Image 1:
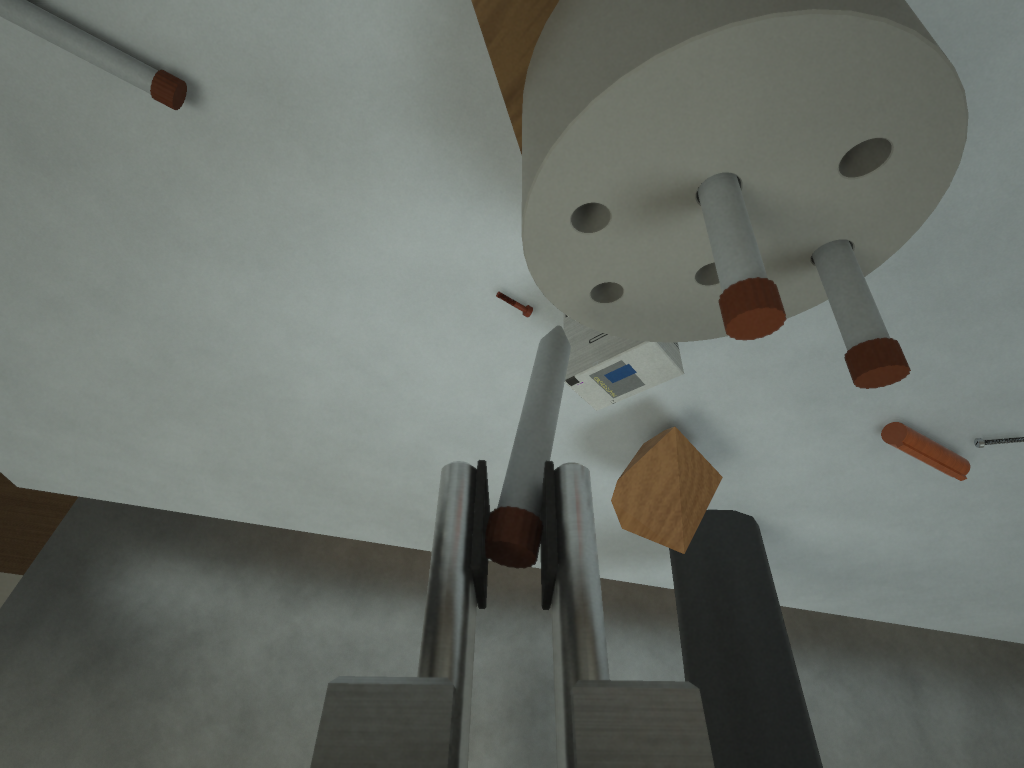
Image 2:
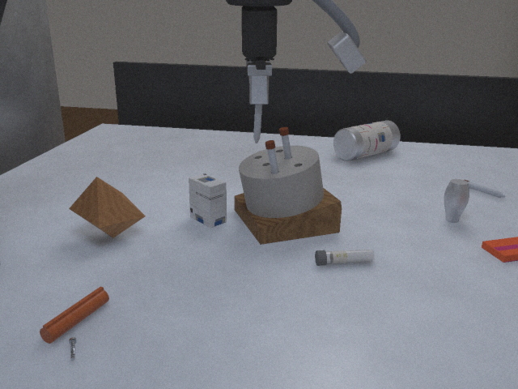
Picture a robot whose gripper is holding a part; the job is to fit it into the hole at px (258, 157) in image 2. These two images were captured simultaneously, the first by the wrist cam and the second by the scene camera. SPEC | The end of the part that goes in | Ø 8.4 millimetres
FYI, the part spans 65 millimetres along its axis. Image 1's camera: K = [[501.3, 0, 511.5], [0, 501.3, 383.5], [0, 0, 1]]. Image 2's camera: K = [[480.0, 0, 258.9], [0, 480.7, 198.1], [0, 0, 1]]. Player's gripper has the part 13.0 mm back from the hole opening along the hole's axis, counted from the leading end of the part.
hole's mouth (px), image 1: (607, 293)
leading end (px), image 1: (558, 328)
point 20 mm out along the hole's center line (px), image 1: (612, 352)
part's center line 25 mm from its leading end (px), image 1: (544, 395)
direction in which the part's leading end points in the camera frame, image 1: [0.20, -0.71, 0.67]
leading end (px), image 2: (256, 143)
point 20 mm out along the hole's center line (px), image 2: (255, 142)
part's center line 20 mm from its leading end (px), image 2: (257, 127)
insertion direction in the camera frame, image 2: [0.18, 0.88, 0.44]
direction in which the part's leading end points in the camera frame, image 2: [-0.06, 0.96, 0.25]
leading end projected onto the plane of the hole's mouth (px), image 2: (258, 153)
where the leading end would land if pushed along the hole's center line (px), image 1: (557, 291)

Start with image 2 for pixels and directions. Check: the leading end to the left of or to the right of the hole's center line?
right

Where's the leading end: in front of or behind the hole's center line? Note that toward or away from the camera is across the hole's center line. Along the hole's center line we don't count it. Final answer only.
behind

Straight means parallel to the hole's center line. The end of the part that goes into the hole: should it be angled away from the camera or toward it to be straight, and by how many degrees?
Away from the camera, 11°

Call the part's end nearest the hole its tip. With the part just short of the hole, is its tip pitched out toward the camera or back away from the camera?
Out toward the camera

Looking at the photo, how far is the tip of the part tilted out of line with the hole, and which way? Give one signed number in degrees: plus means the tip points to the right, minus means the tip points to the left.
-14°

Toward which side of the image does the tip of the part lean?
Left
